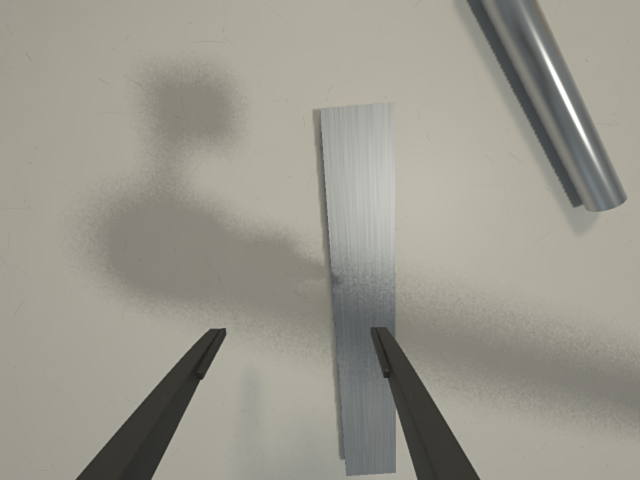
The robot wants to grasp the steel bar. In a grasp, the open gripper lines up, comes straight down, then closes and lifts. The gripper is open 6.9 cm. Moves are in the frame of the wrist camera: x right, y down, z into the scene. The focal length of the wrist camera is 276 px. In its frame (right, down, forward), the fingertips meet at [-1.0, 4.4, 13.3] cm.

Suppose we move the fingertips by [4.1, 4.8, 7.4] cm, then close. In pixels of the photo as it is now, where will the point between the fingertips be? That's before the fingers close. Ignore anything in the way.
[361, 363]

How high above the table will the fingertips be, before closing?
0.6 cm

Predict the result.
It swings in the fingers, since they grip too far from its center of mass.
